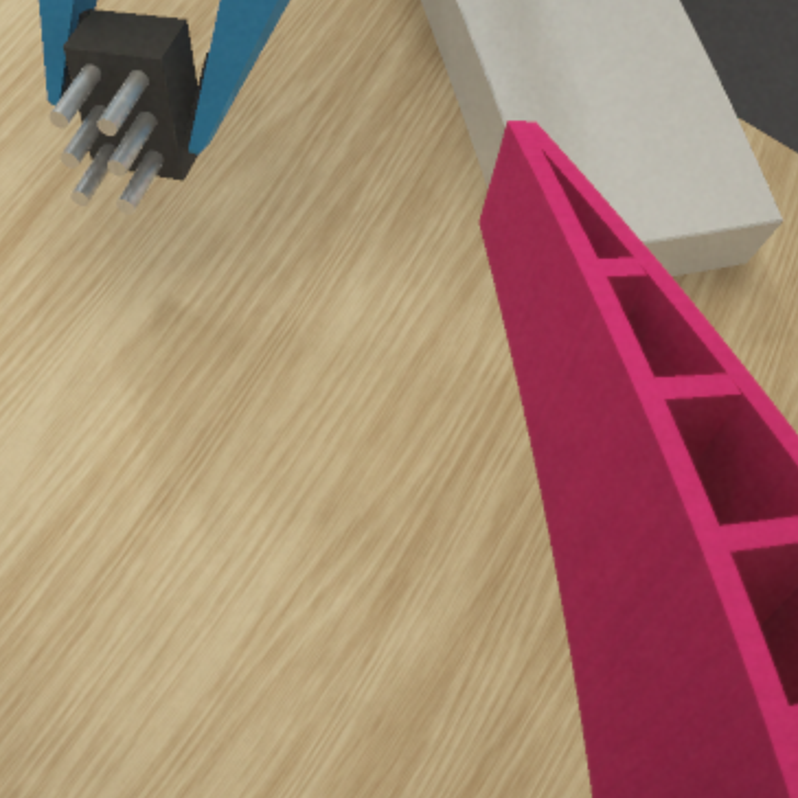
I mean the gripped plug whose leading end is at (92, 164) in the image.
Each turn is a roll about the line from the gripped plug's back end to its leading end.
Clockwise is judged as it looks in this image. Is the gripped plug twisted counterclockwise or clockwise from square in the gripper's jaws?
counterclockwise

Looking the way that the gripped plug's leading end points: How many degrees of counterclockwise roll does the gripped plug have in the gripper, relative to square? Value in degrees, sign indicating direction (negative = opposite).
-14
